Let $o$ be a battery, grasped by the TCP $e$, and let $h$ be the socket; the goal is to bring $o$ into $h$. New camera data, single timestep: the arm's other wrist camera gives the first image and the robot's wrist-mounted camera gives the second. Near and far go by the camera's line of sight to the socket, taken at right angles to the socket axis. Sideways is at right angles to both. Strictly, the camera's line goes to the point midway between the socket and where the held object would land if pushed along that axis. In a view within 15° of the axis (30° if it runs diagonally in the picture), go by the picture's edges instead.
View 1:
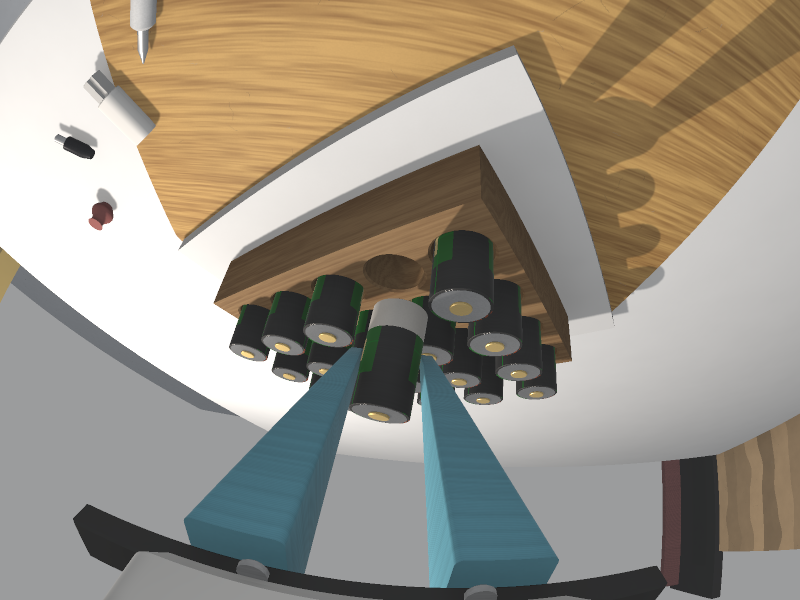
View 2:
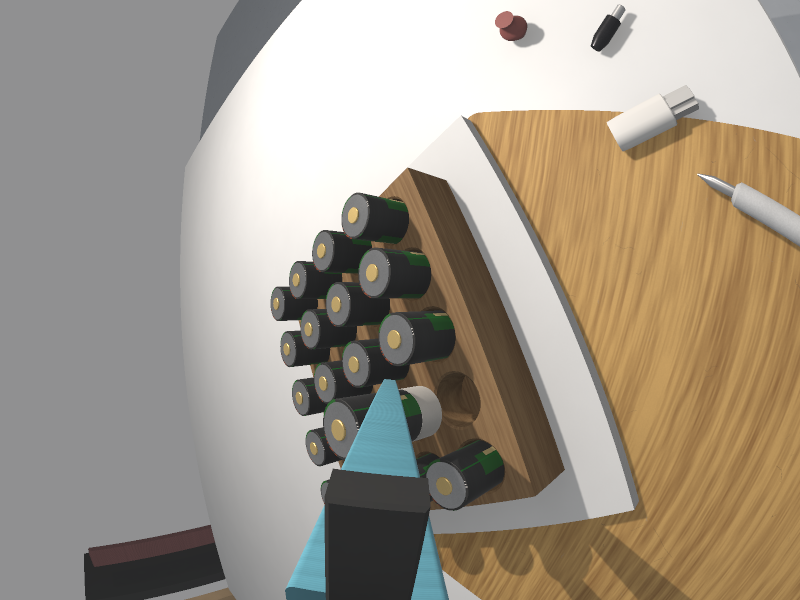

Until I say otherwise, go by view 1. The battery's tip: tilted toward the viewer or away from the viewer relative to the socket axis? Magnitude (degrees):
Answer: away, 0.6 degrees
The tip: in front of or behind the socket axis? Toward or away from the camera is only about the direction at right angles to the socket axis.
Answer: behind
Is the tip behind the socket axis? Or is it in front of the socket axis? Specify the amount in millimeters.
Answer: behind, 8 mm
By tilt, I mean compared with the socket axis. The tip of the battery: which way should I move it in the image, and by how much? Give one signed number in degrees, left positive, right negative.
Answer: 3.1°
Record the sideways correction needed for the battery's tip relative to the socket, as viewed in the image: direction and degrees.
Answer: Left, 3.1°
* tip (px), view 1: (400, 313)
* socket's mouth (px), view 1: (394, 274)
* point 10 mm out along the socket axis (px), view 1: (391, 292)
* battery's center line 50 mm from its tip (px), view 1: (379, 414)
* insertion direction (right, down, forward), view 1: [0.13, -0.85, 0.51]
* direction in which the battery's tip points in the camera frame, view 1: [0.18, -0.84, 0.52]
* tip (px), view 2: (422, 411)
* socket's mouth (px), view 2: (456, 400)
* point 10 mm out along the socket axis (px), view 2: (443, 404)
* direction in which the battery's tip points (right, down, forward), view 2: [0.71, 0.03, 0.70]
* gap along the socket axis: 16 mm
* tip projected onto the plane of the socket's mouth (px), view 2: (443, 404)
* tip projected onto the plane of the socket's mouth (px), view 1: (404, 285)
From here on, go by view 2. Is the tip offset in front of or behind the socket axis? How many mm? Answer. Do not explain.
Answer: behind, 10 mm
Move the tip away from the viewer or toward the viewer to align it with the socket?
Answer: toward
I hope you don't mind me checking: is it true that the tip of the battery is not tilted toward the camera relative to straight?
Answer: Yes
